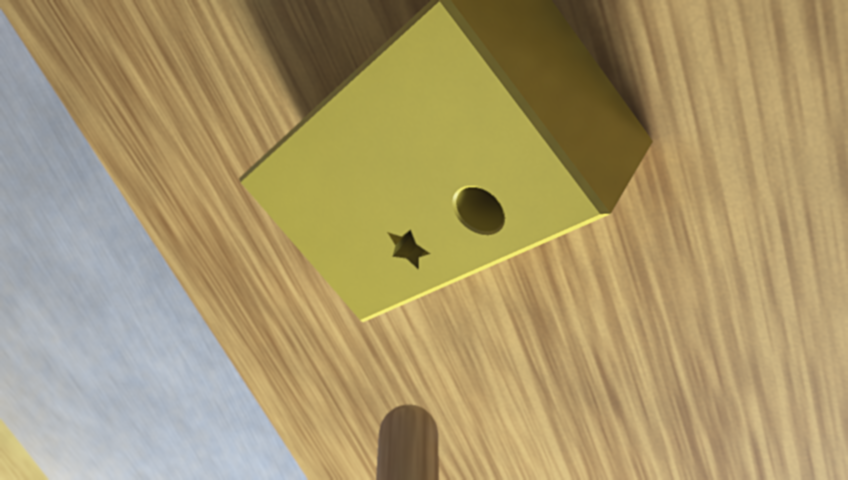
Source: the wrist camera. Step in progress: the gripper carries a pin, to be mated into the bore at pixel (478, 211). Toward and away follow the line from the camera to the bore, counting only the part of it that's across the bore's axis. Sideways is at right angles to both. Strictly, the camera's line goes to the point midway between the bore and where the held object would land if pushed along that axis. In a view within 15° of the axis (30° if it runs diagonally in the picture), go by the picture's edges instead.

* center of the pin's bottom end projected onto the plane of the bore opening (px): (545, 213)
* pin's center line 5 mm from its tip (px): (408, 446)
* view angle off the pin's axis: 55°
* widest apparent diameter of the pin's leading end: 26 px
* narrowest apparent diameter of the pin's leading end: 15 px
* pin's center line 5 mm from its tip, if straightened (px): (387, 441)
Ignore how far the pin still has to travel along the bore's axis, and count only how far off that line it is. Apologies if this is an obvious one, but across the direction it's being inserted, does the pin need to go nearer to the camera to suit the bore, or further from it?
further
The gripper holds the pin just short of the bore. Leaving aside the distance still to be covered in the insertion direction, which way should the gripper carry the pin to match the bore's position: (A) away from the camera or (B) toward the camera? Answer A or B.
A
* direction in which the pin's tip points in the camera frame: [0.00, -0.66, 0.75]
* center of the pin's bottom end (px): (408, 410)
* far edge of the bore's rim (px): (467, 226)
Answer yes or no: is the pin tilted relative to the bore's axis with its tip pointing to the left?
yes
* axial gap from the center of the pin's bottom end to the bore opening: 44.2 mm
